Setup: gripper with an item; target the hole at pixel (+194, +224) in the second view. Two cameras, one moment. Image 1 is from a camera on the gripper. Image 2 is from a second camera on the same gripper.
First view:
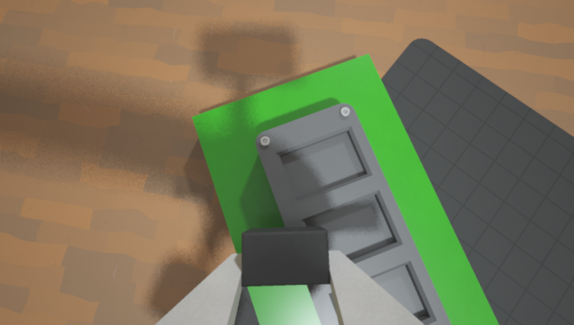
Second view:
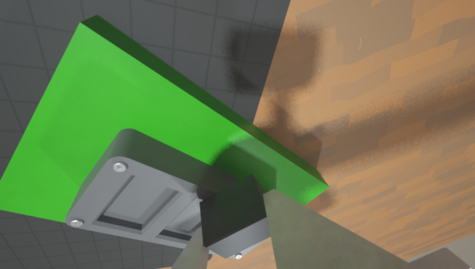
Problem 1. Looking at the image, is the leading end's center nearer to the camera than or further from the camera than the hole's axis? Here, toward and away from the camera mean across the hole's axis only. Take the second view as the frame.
Nearer

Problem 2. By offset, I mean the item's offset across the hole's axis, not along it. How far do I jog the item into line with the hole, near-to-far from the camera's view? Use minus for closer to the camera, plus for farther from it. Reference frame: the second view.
+20.5 mm

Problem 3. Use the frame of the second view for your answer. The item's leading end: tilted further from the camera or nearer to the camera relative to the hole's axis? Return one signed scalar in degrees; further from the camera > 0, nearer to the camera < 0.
0.0

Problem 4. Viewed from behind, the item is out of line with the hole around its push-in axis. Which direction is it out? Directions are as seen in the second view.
Clockwise

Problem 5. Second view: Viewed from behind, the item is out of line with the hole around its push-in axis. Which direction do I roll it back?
Counterclockwise
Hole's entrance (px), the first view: (351, 232)
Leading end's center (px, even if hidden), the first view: (286, 248)
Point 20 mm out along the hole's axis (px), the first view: (362, 236)
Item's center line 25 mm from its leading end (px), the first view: (285, 258)
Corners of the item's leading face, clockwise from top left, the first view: (253, 229), (318, 227), (320, 266), (253, 268)
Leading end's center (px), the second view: (233, 195)
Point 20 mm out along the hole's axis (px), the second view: (196, 257)
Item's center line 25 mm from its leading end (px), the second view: (244, 237)
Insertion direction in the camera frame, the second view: [-0.22, -0.58, 0.78]
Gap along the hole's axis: 0.2 mm
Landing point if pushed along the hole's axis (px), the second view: (233, 195)
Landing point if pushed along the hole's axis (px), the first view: (286, 248)

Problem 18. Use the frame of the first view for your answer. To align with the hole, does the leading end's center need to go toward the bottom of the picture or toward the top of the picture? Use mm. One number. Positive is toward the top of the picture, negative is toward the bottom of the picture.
7.5

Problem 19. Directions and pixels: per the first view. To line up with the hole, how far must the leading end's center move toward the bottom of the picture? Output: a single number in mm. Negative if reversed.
-7.5
